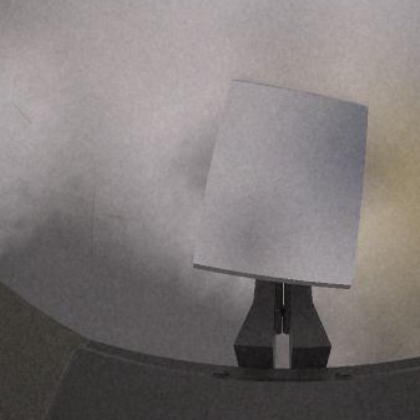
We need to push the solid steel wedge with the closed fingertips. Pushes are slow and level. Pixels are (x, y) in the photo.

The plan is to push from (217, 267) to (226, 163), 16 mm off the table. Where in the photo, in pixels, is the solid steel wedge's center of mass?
(283, 188)

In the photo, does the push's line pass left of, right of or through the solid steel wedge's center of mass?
Left of it

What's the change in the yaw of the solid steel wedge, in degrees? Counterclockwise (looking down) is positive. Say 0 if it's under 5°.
-56
